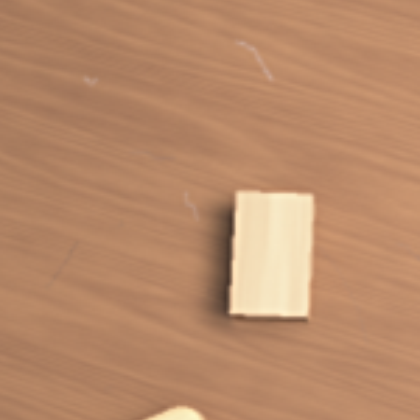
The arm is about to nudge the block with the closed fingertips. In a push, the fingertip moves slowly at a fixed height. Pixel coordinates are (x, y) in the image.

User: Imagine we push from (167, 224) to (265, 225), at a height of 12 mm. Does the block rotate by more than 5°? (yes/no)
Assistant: yes
